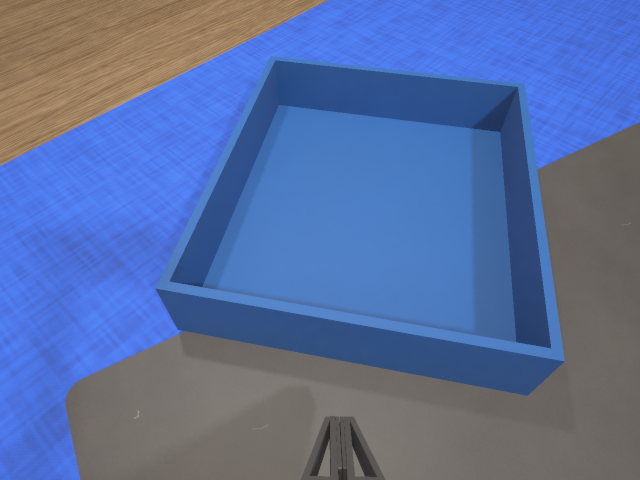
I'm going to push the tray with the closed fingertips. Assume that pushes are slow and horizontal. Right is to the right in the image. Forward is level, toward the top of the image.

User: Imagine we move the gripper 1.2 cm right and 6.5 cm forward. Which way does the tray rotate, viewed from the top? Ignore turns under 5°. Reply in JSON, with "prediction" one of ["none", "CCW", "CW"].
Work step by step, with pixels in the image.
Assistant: The push goes from (339, 425) to (364, 262).
In the image, it goes mostly up.
The center of mass is at (371, 200). Projected to the push's height, it's at (375, 176).
The push's line passes through the center of mass.
Pushing up, through the center of mass, slides it with almost no turn.
Answer: {"prediction": "none"}
